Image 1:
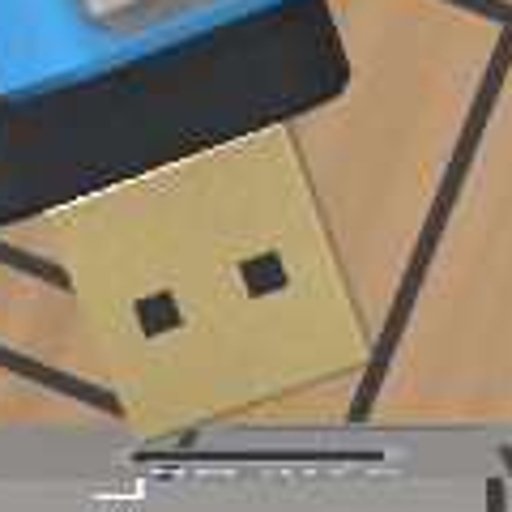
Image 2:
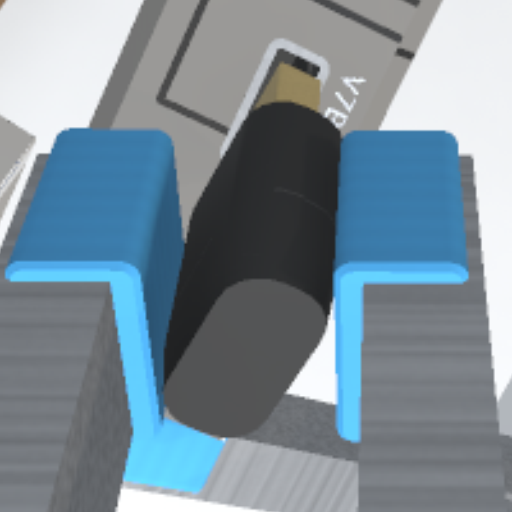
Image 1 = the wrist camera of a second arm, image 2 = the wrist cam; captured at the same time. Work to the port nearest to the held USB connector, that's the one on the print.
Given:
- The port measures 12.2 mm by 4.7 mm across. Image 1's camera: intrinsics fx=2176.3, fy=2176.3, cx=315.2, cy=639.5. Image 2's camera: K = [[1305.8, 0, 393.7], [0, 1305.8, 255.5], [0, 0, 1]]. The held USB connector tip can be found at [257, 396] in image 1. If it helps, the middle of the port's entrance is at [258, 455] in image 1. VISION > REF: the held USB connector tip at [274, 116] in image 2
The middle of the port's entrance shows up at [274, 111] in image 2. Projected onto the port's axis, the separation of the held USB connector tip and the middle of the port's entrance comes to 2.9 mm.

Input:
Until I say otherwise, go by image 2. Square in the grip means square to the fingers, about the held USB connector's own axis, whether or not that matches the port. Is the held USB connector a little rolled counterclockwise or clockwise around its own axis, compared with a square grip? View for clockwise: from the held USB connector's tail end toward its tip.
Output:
clockwise
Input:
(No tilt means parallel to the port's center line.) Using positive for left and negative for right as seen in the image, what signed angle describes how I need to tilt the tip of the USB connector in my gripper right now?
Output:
3°
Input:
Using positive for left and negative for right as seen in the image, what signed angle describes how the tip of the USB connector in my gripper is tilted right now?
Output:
-3°
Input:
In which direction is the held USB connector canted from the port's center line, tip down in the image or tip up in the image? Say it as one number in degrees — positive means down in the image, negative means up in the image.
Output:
-21
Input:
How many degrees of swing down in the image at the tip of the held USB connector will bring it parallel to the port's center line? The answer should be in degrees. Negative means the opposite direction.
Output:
21
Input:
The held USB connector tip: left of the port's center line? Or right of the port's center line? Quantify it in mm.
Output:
right, 0.1 mm
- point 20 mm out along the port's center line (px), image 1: [252, 28]
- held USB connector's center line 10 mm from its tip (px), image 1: [181, 199]
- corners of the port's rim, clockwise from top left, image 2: [278, 46], [321, 67], [270, 173], [228, 154]
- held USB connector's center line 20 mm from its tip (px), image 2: [259, 234]
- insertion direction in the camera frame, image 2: [-0.06, -0.28, 0.96]
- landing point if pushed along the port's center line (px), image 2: [275, 111]
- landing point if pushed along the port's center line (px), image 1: [258, 456]
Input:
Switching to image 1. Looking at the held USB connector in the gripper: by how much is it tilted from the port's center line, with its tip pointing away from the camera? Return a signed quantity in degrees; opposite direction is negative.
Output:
6
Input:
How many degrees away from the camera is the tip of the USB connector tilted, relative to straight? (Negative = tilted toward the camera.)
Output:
6°
